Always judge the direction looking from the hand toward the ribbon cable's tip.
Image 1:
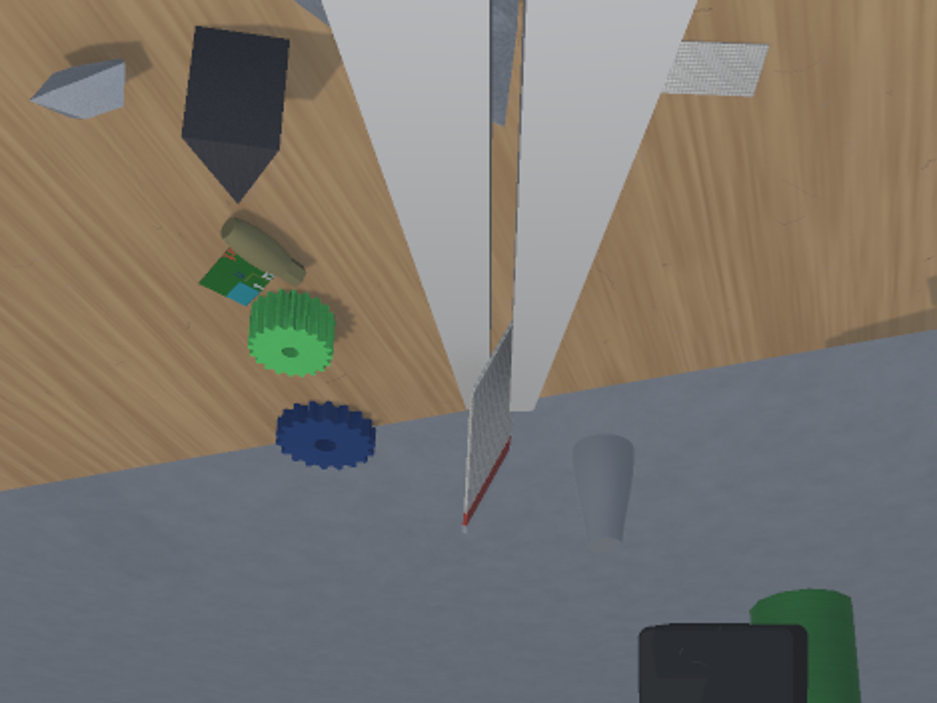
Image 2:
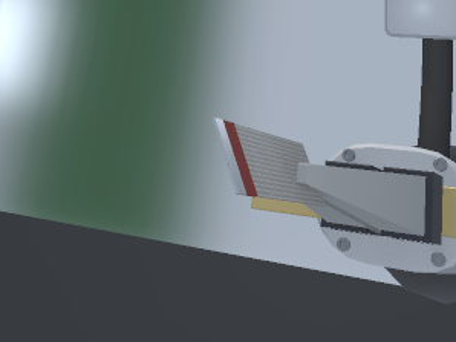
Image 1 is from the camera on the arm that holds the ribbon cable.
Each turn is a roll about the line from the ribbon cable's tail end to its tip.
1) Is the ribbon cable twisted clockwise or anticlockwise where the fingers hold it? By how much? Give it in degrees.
26.1 degrees clockwise
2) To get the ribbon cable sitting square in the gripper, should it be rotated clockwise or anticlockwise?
anticlockwise
